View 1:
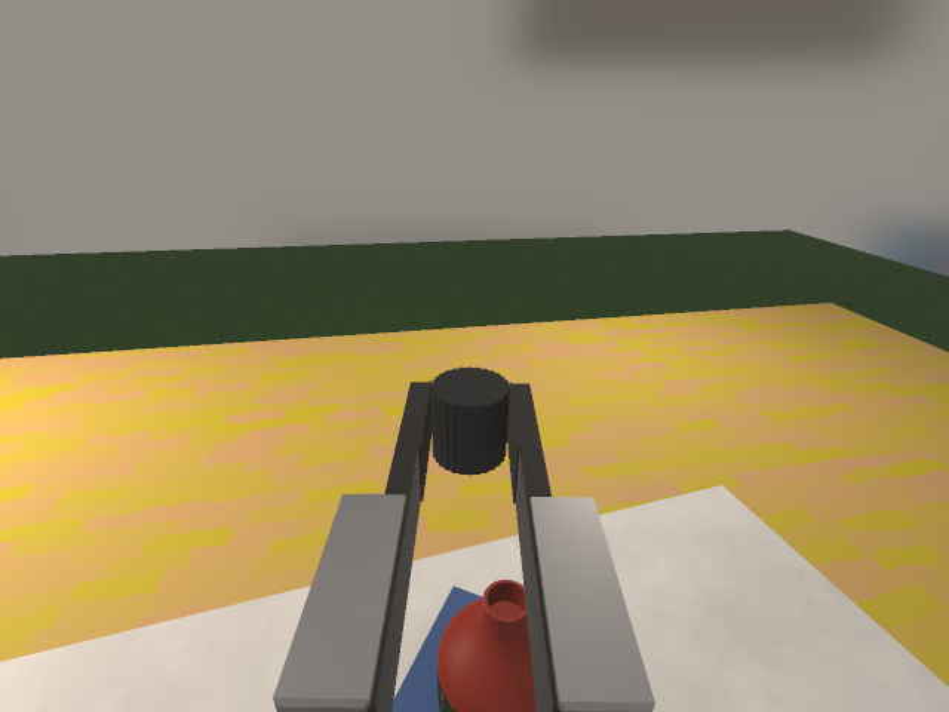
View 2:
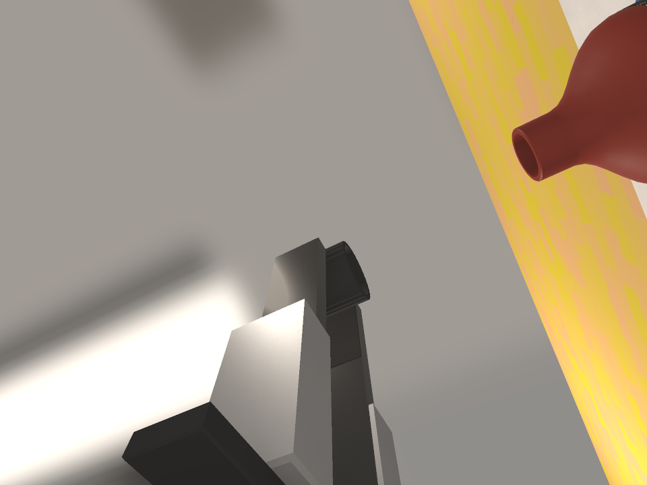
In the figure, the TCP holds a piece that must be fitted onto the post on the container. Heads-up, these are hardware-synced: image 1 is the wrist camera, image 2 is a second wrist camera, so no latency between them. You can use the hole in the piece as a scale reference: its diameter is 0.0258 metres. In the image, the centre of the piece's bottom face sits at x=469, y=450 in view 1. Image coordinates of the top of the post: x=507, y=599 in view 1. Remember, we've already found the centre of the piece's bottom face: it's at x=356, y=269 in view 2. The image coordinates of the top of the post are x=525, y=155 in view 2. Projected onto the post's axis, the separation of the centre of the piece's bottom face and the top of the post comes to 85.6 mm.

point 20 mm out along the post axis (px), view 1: x=509, y=570
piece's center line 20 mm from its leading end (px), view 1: x=470, y=410
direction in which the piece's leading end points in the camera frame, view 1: [-0.02, 0.89, 0.45]
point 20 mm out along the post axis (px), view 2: x=478, y=177
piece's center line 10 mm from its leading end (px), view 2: x=338, y=277
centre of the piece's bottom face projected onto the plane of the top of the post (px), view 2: x=532, y=192
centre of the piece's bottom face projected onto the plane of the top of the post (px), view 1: x=466, y=590

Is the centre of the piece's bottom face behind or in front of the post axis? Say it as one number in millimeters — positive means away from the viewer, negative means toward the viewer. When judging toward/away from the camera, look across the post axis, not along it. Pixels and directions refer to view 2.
13.5

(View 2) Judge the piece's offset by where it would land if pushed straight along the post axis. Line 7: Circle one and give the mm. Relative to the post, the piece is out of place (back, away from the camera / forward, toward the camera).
Back, away from the camera, 13.5 mm

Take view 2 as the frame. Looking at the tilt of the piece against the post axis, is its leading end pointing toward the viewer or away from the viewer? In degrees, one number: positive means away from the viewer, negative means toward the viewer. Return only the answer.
0
